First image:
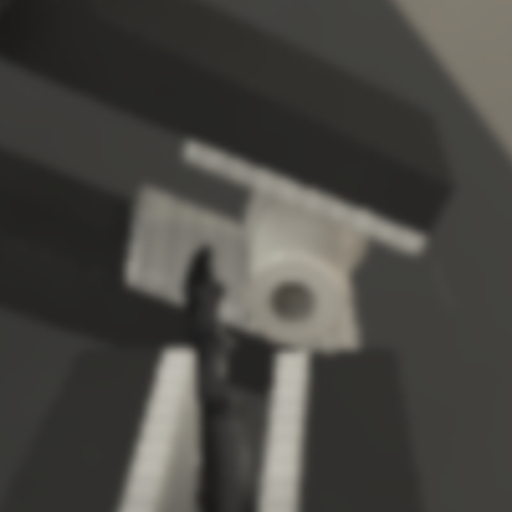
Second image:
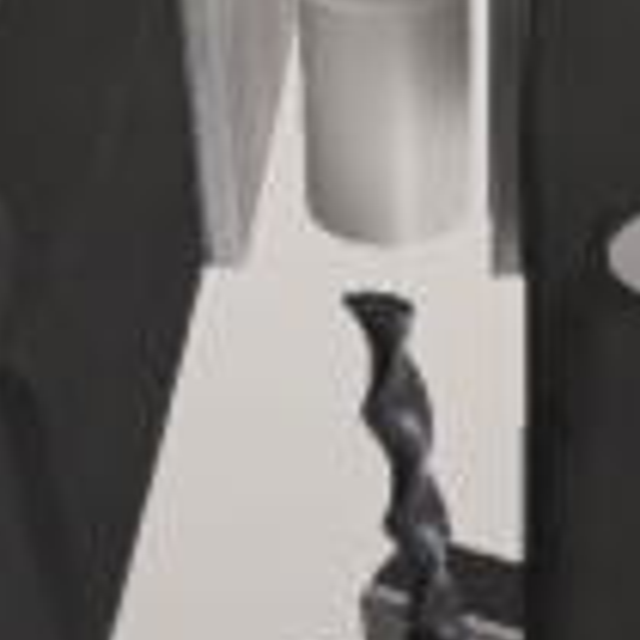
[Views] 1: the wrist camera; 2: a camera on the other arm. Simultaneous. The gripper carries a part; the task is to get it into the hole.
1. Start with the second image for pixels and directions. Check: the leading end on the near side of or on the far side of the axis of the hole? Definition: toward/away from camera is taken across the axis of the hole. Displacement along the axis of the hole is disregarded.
near side
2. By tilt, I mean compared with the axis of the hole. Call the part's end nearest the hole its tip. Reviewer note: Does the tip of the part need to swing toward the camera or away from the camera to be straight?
The tip needs to swing 9° away from the camera.
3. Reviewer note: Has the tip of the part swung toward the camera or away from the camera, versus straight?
The tip has swung 9° toward the camera.
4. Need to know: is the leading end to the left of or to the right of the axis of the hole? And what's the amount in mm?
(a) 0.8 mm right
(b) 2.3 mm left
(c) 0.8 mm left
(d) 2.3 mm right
c
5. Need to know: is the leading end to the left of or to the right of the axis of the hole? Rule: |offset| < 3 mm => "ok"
ok
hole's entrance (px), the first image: (292, 302)
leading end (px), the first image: (203, 263)
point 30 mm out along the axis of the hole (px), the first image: (259, 478)
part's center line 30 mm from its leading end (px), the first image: (218, 431)
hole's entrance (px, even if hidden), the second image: (389, 207)
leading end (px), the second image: (377, 302)
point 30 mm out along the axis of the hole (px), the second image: (400, 576)
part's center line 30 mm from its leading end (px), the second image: (433, 622)
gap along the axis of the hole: 0.6 mm
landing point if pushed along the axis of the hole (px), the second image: (377, 294)
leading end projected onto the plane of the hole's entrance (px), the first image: (204, 260)
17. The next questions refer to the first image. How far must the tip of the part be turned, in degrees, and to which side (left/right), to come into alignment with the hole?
10 degrees, right
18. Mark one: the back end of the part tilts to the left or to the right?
right
